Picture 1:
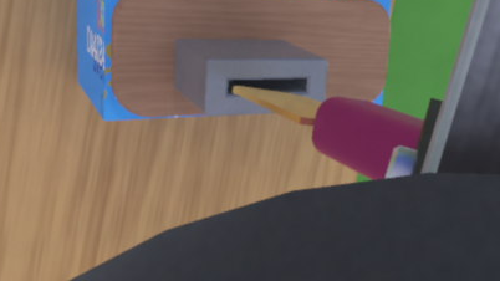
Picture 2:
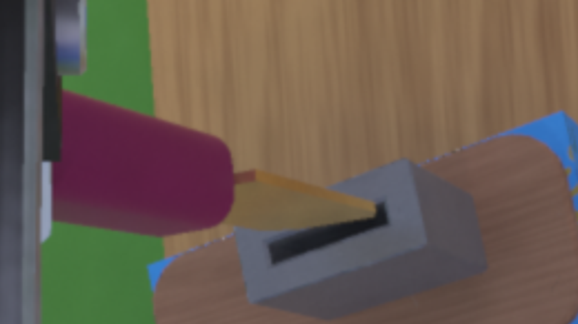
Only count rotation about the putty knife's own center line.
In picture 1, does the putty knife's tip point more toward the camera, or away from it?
Away
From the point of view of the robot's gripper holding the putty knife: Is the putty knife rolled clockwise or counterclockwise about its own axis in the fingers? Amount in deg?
4.1 degrees clockwise
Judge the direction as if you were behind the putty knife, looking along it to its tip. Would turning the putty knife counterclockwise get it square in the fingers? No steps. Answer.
Yes
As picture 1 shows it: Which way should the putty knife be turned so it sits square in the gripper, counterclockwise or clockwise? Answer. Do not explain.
Counterclockwise
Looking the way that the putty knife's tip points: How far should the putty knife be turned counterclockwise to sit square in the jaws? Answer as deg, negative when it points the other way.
+4.1
